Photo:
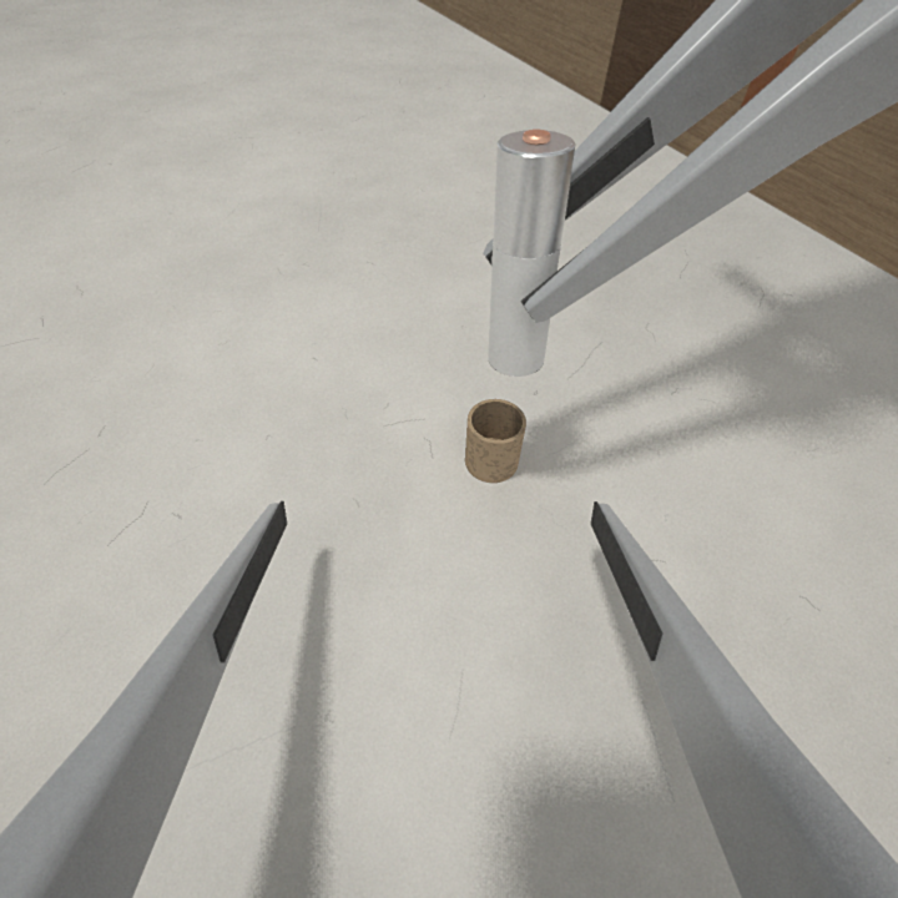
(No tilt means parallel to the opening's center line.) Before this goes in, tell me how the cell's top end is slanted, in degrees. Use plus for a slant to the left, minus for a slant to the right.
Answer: +3°
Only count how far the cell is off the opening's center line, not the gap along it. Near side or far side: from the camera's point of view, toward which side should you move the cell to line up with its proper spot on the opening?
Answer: Far side
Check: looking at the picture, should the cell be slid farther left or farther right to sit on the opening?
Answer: Farther left
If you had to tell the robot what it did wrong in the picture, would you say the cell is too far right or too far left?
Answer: I'd say it's too far right.
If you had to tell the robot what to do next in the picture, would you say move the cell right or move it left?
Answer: I'd say move it left.
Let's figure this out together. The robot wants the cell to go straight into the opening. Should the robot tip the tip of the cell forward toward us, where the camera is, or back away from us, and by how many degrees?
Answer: Back away from us, 4 degrees.
